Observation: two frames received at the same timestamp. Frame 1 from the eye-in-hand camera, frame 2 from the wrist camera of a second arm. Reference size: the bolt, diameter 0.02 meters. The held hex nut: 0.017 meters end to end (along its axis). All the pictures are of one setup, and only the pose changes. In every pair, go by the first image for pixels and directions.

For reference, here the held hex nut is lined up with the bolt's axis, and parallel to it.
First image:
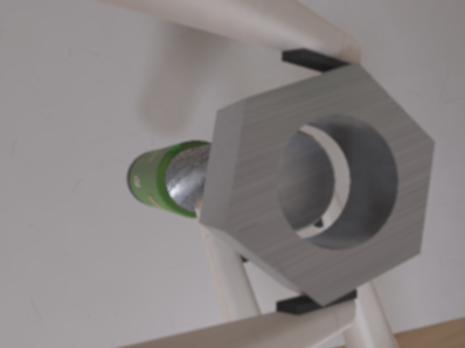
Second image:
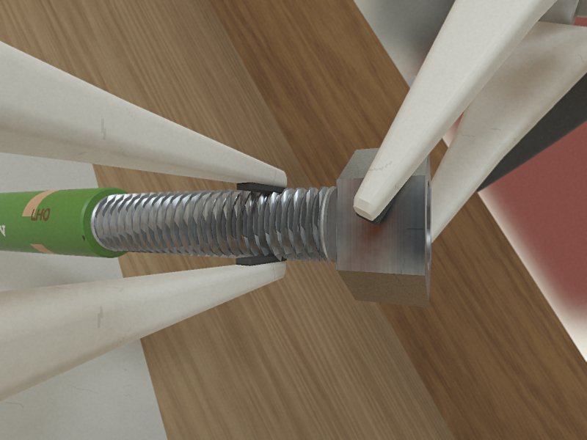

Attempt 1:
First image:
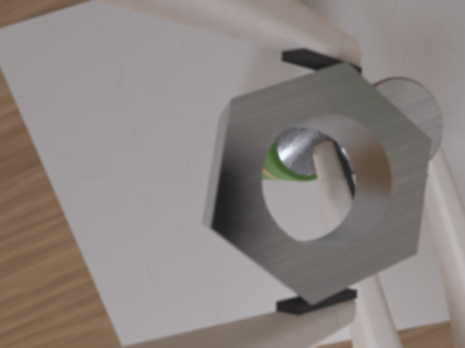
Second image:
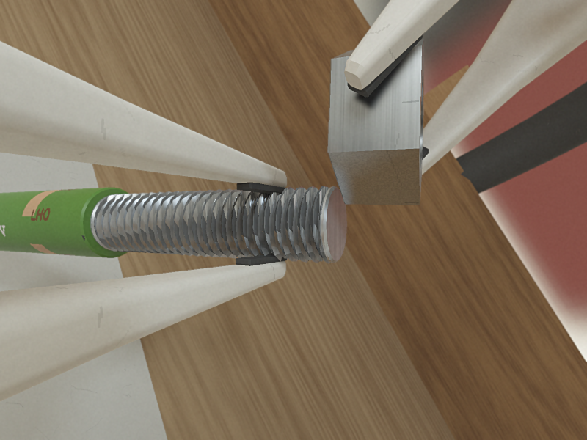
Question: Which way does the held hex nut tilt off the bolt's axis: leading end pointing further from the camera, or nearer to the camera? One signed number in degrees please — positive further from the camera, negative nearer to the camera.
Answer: -1
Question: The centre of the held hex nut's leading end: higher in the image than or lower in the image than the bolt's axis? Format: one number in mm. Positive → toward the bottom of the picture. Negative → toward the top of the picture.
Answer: 8.9
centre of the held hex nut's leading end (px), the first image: (302, 184)
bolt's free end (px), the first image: (401, 125)
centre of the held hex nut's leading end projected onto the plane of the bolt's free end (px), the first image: (298, 183)
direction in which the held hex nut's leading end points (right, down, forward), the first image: [-0.36, 0.04, 0.93]
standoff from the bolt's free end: 3.0 mm

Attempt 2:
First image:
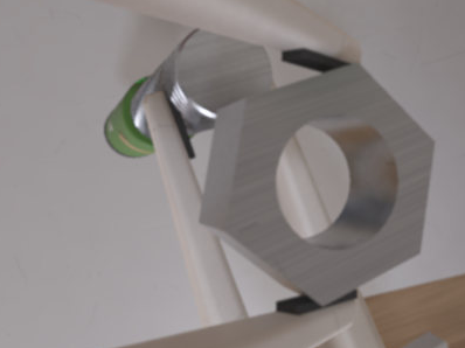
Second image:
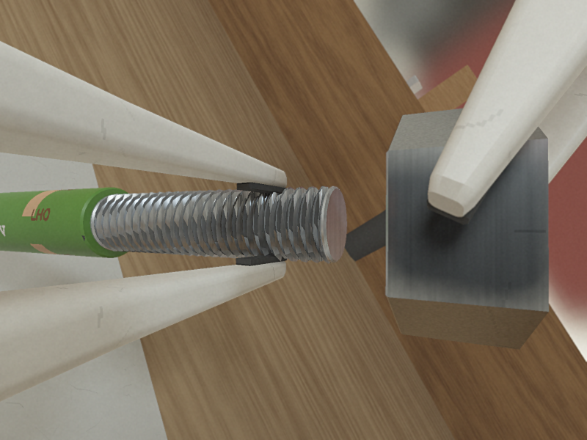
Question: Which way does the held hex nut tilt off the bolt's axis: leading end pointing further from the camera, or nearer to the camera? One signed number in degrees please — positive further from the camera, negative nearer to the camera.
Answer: 0
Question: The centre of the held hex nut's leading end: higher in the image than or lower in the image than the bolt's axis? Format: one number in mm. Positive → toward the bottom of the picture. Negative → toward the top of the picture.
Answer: 23.1
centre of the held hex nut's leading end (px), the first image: (298, 181)
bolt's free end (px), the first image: (226, 70)
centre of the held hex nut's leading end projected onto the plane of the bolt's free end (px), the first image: (266, 180)
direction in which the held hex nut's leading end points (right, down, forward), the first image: [-0.49, 0.00, 0.87]
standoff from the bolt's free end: 17.8 mm
